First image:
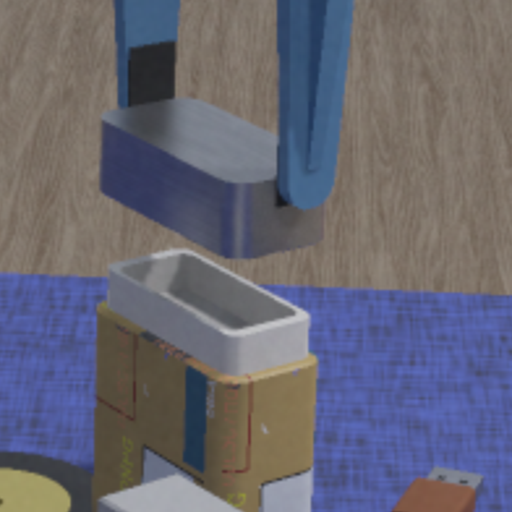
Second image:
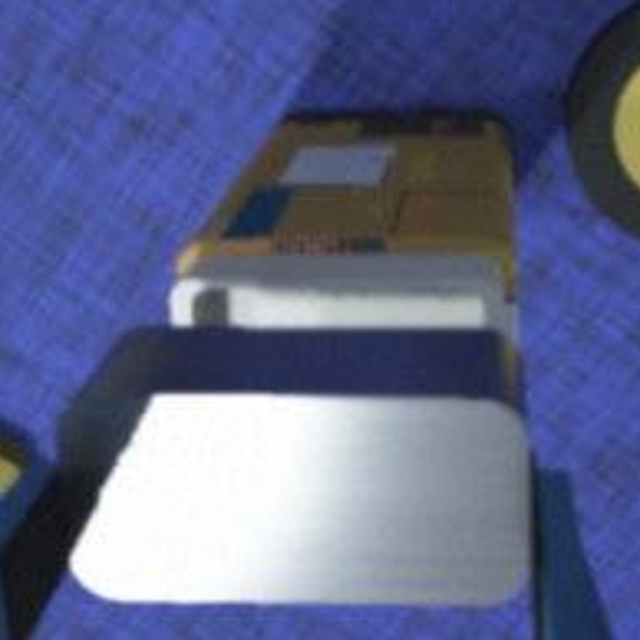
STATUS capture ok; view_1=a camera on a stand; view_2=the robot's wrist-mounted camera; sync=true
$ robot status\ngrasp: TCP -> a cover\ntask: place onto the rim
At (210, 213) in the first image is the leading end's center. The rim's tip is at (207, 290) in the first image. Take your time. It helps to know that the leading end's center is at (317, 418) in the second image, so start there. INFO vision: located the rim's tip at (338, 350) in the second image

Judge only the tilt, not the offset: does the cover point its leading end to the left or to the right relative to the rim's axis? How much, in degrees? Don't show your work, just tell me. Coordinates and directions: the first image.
0.0 degrees
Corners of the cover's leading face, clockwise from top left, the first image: (89, 188), (188, 167), (334, 240), (233, 264)
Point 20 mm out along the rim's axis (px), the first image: (210, 196)
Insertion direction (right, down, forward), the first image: [-0.06, 0.92, 0.39]
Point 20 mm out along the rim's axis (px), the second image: (312, 436)
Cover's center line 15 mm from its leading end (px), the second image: (293, 500)
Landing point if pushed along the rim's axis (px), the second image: (338, 350)
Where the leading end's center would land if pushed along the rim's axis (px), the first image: (207, 290)
